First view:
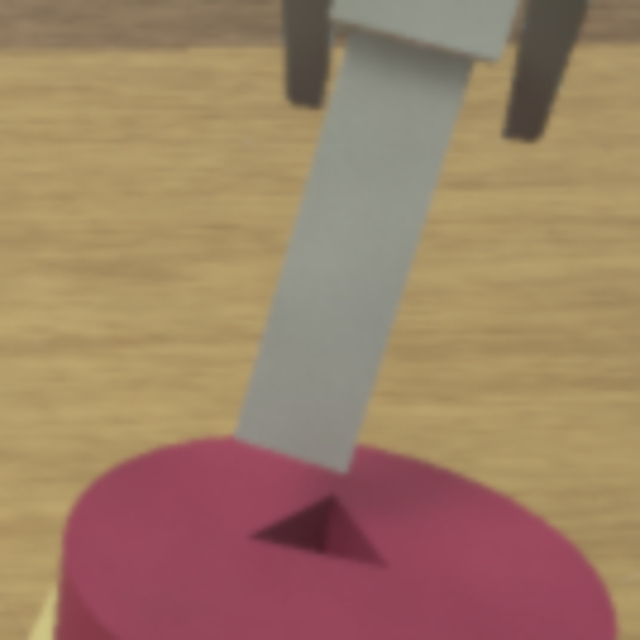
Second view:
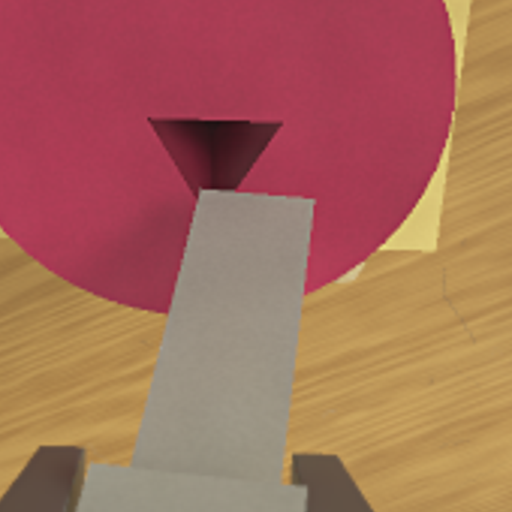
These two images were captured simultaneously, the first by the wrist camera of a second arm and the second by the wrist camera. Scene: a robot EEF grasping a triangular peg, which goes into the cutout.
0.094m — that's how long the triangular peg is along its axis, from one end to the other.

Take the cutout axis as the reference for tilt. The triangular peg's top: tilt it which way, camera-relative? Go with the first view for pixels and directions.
Toward the camera.

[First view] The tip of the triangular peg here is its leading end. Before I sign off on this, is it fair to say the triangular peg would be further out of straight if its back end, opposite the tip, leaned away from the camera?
Yes

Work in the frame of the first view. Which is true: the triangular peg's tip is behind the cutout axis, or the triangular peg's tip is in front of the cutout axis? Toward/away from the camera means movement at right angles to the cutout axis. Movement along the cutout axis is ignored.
Behind

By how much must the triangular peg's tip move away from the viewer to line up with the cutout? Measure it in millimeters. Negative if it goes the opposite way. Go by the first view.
-5.9

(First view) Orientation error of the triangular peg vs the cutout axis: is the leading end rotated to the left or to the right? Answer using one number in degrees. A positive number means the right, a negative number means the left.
-7

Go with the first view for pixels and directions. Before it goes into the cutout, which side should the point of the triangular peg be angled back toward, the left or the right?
It should be angled back toward the right.

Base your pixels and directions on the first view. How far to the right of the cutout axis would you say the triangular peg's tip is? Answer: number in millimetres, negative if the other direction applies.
-6.1
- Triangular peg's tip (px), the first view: x=293, y=443
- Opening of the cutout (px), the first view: x=323, y=532
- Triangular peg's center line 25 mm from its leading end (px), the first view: x=339, y=290
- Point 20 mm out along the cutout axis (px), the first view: x=342, y=413
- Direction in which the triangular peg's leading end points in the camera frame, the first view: [-0.18, 0.92, 0.35]
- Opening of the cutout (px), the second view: x=213, y=156
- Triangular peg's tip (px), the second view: x=255, y=221
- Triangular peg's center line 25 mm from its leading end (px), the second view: x=237, y=322
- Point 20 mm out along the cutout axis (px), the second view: x=213, y=216
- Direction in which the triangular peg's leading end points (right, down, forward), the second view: [0.14, -0.59, 0.80]
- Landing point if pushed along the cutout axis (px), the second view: x=254, y=189
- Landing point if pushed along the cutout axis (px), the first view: x=284, y=505
